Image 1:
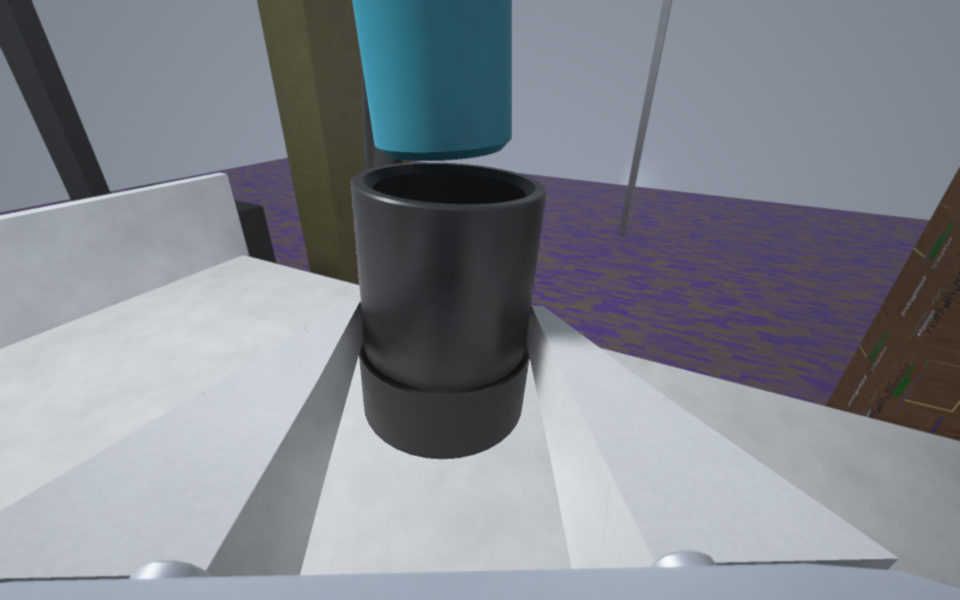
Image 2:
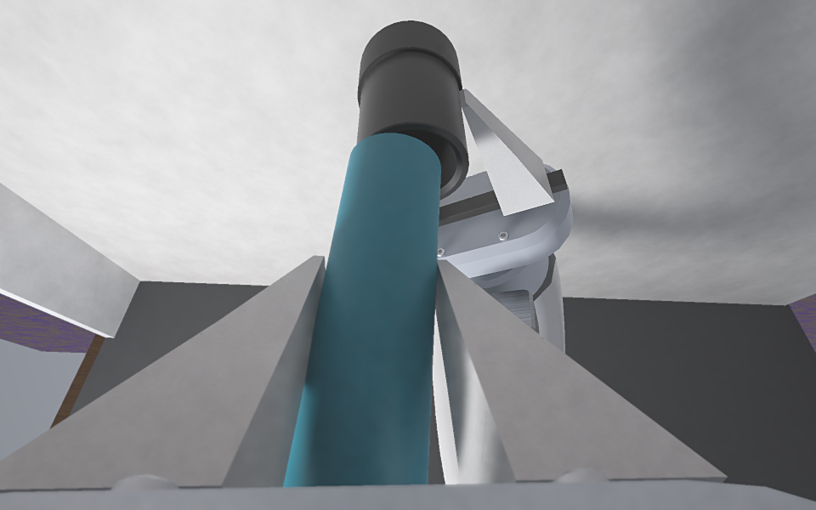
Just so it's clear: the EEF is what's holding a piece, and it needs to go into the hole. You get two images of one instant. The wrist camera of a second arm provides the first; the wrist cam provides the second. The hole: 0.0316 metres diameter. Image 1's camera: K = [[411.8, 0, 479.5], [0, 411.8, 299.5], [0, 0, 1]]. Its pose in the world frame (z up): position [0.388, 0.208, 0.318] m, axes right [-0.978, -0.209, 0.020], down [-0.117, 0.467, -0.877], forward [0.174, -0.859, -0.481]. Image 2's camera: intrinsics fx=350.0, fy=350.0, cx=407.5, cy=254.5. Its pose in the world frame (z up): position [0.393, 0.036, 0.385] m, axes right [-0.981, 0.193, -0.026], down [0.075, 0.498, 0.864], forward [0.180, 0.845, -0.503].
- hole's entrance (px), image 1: (450, 180)
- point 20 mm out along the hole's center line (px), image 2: (413, 216)

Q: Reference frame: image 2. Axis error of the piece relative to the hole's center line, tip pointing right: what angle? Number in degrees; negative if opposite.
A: 5

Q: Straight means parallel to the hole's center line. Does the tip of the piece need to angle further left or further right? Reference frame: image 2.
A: Further left
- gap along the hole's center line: 5 mm

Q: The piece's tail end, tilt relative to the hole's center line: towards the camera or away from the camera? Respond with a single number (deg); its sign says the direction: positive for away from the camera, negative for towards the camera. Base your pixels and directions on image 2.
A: 3
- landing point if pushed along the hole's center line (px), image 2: (395, 154)
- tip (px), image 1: (444, 149)
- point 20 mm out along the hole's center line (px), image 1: (454, 69)

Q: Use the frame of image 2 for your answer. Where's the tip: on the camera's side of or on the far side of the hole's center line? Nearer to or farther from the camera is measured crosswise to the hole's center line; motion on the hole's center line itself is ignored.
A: camera's side

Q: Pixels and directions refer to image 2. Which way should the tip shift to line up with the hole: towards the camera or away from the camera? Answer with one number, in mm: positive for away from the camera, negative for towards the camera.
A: 7
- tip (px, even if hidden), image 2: (395, 164)
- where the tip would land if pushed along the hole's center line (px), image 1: (444, 171)
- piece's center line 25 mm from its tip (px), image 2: (387, 229)
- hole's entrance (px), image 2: (411, 170)
